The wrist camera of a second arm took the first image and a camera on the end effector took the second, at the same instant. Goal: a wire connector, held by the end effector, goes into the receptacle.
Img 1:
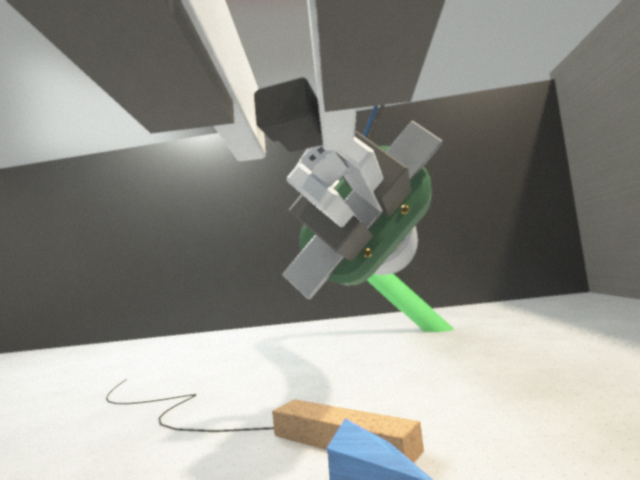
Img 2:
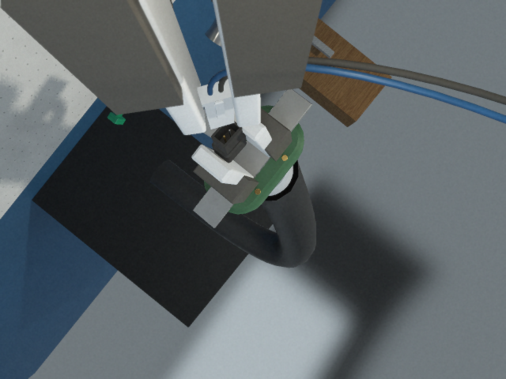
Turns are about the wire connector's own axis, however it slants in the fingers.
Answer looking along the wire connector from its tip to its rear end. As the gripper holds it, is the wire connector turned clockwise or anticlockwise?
Clockwise
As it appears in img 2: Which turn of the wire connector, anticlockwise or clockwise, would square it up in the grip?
Clockwise
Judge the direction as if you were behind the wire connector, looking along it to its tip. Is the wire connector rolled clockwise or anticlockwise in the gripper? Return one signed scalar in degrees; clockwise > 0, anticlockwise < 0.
-10
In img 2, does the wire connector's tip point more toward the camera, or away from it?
Away
